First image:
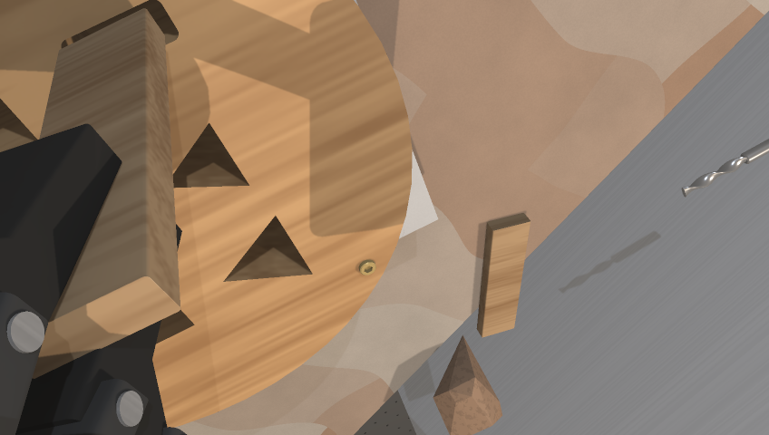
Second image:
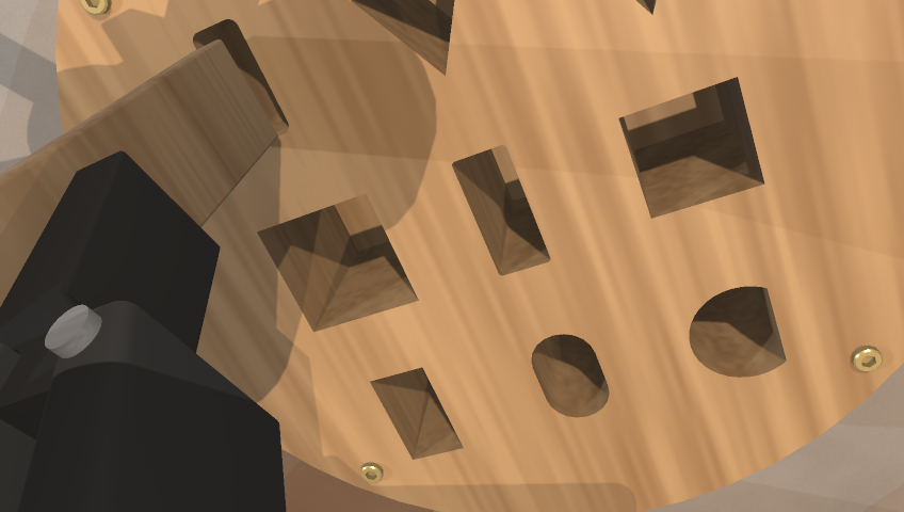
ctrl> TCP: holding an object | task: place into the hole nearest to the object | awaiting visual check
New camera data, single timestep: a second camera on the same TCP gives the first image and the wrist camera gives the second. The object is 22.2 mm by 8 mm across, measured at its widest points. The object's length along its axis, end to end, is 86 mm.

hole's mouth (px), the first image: (121, 40)
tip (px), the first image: (112, 43)
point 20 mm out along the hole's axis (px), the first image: (122, 76)
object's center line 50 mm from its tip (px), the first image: (102, 170)
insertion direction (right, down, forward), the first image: [-0.32, -0.59, 0.74]
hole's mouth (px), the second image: (241, 84)
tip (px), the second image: (234, 96)
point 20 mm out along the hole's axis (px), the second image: (199, 111)
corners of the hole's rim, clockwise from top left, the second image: (189, 36), (233, 15), (292, 130), (249, 147)
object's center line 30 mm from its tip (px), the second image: (172, 151)
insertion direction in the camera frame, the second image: [0.13, -0.46, 0.88]
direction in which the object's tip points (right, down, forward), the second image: [0.09, -0.50, 0.86]
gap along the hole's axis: 3.1 mm
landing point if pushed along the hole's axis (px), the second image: (240, 92)
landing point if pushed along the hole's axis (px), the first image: (112, 38)
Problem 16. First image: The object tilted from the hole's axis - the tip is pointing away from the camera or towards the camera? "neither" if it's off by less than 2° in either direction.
towards
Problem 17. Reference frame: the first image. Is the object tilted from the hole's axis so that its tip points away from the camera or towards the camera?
towards
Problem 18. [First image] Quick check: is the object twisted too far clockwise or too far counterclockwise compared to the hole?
counterclockwise
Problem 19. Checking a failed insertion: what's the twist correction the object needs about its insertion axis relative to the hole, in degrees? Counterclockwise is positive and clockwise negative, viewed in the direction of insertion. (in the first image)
-2°
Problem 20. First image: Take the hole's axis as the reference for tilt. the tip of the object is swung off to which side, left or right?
right
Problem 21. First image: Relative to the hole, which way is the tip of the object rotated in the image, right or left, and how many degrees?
Right, 2 degrees
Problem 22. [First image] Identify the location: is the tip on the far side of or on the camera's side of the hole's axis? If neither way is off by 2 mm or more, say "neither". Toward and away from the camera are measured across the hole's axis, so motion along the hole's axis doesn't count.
neither
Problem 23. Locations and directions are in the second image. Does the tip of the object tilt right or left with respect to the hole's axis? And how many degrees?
left, 2°
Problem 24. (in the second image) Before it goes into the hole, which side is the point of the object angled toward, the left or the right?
It's angled toward the left.
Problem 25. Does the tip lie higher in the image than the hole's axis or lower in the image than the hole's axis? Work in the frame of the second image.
lower
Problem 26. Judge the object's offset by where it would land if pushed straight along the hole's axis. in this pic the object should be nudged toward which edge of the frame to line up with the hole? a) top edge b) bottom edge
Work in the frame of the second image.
a
